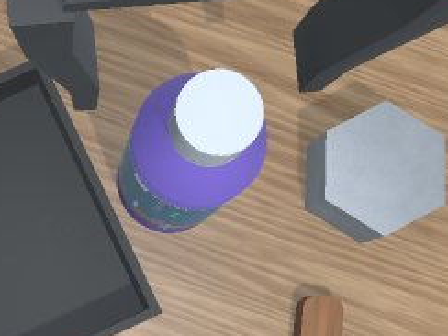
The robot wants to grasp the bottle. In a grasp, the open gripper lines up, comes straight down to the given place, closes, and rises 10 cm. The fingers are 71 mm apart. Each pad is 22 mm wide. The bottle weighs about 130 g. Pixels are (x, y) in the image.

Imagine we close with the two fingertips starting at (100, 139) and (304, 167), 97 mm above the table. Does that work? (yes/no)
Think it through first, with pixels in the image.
Way in: clear.
The fingers overlap it by 24 mm from their tips.
Width at the pads: 33 mm
Once gripped, the pads press on it about 30° from head-on.
Weight: about 130 g
Center of mass: (186, 157), 6 mm horizontally from the middle of where it's gripped
The pads can hold that.
Answer: yes
